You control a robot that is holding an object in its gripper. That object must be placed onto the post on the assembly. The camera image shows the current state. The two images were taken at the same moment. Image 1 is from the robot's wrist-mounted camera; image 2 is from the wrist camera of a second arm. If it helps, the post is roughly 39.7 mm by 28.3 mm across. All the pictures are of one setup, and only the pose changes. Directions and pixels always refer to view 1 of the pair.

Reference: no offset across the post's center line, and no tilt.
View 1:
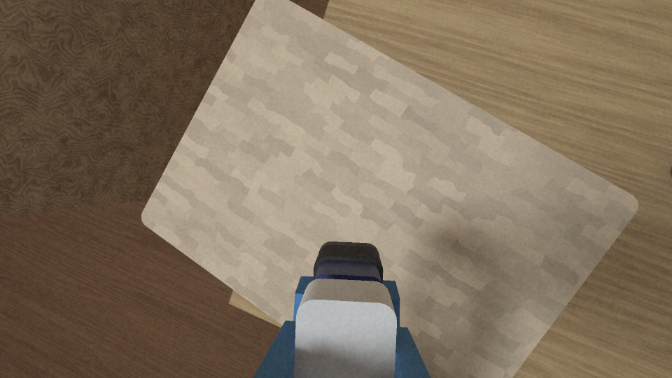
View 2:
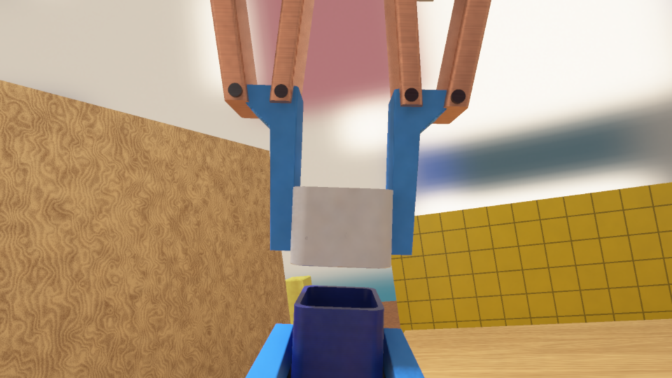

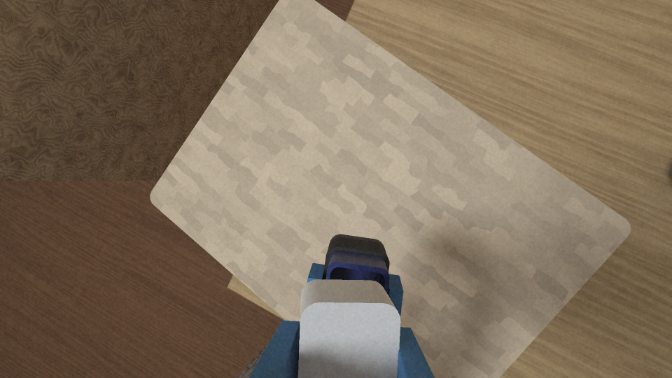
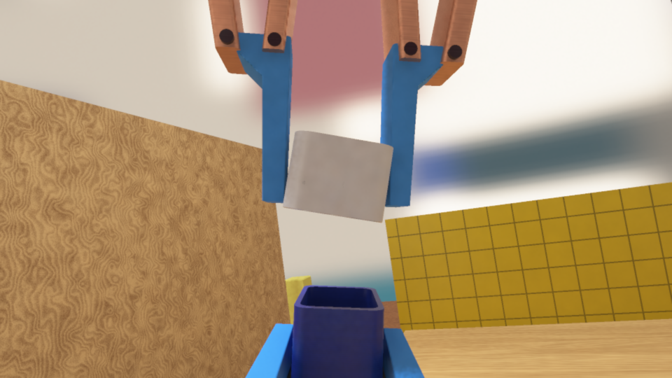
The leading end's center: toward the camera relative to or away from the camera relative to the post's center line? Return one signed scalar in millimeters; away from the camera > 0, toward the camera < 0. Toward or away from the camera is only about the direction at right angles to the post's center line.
0.6
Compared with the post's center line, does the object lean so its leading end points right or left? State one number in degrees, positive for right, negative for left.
-7
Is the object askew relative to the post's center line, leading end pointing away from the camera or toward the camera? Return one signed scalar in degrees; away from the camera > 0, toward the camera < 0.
-1

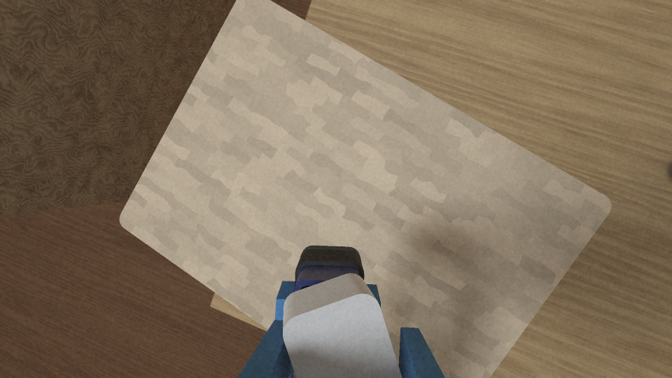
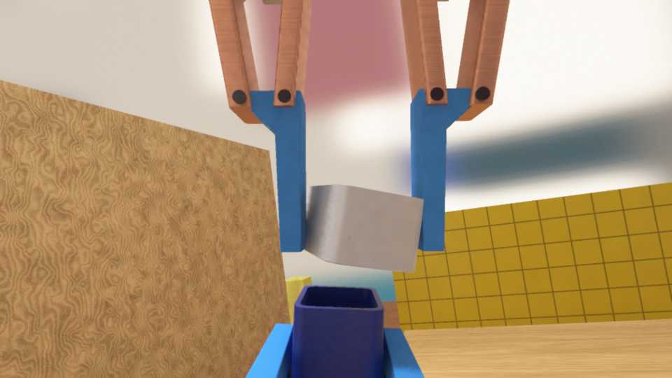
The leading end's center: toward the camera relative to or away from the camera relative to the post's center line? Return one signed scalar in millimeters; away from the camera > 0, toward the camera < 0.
-2.6
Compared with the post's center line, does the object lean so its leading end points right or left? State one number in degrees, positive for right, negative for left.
-7
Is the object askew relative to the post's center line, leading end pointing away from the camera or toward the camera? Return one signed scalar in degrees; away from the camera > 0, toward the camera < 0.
0

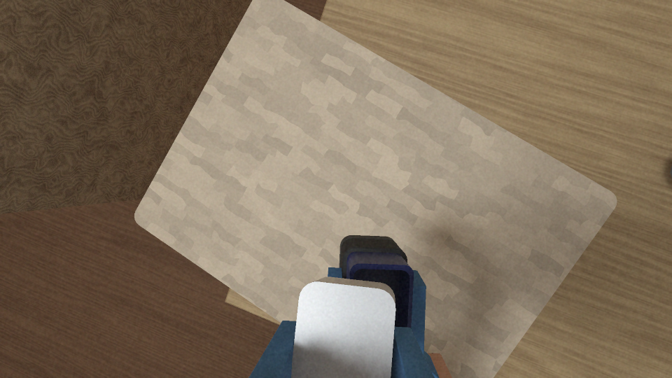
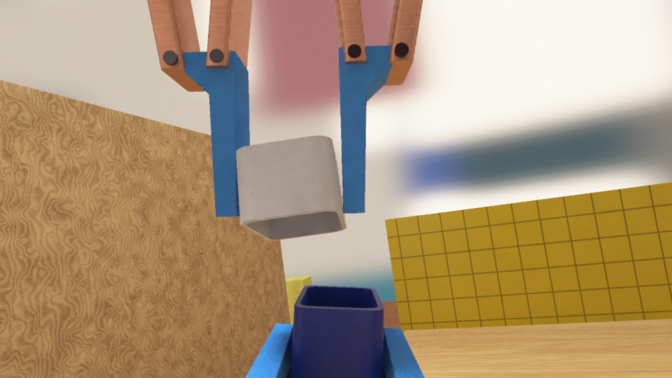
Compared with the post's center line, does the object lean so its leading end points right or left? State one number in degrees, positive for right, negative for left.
6
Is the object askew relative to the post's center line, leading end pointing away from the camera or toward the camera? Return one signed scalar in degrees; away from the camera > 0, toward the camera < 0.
14

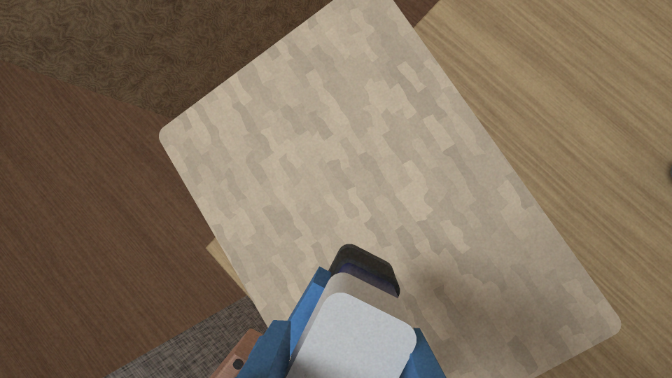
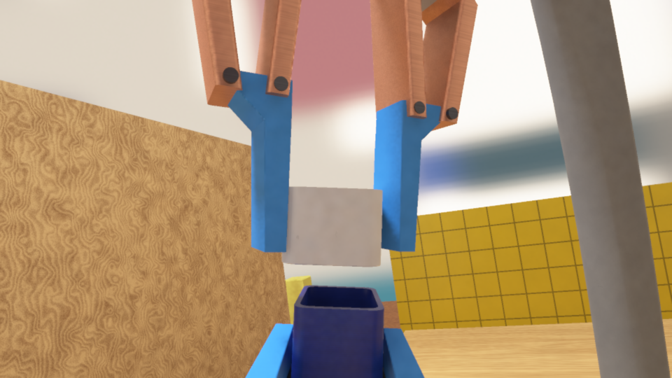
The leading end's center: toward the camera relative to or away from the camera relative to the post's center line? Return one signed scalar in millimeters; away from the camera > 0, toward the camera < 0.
-3.6
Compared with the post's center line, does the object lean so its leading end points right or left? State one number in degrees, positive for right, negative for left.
0
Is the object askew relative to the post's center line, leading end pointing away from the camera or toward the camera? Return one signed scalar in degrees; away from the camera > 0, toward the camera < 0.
0

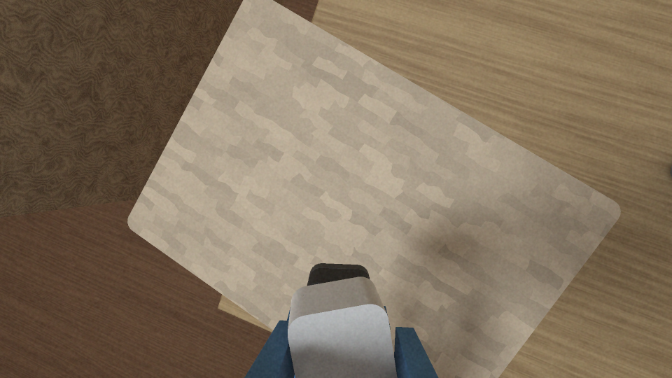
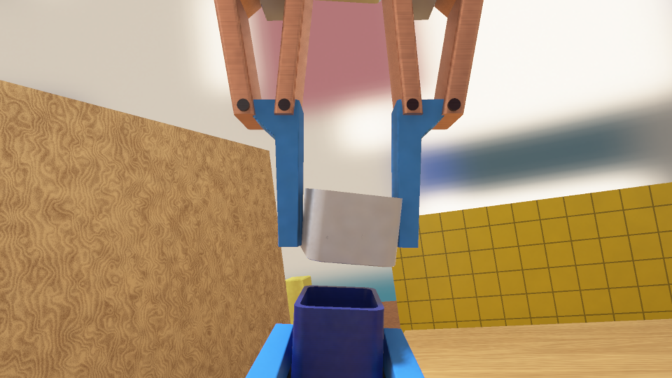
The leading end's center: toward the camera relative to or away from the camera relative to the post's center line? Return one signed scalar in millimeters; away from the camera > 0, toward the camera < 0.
-14.5
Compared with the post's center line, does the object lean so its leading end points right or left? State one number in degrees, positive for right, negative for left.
-4
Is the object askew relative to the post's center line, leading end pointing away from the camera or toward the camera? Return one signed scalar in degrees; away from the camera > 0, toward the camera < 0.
-3
